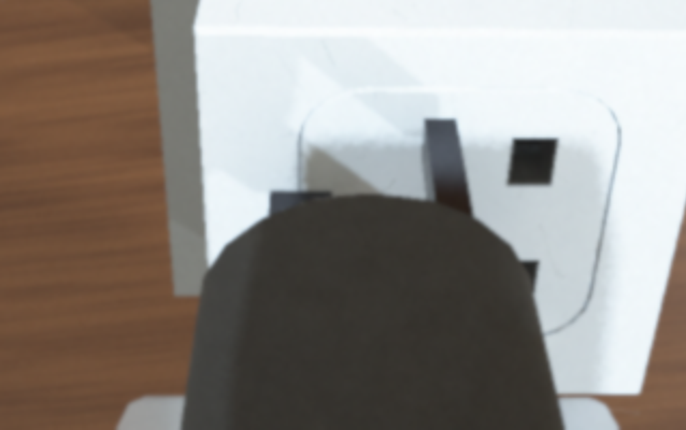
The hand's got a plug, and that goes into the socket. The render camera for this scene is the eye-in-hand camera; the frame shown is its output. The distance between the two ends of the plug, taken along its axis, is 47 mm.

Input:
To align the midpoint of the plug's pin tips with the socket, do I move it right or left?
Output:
Right
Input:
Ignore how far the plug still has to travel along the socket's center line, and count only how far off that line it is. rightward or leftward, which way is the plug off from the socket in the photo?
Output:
leftward
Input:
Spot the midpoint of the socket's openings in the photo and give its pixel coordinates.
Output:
(452, 223)
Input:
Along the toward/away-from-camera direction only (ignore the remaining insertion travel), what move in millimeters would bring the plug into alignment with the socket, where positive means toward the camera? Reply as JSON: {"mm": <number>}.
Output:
{"mm": -7}
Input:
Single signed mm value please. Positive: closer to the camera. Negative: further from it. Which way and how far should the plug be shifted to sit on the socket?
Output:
-7
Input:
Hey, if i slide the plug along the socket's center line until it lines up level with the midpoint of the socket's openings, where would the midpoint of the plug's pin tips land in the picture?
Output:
(359, 192)
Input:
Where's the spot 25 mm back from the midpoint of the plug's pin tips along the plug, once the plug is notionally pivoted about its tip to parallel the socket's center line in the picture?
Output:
(366, 403)
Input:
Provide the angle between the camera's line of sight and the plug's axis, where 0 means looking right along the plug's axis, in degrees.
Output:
49°
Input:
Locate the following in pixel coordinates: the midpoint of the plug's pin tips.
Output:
(359, 199)
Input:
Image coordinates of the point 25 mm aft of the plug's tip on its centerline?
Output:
(367, 403)
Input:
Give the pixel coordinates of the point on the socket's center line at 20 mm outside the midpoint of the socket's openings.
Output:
(475, 377)
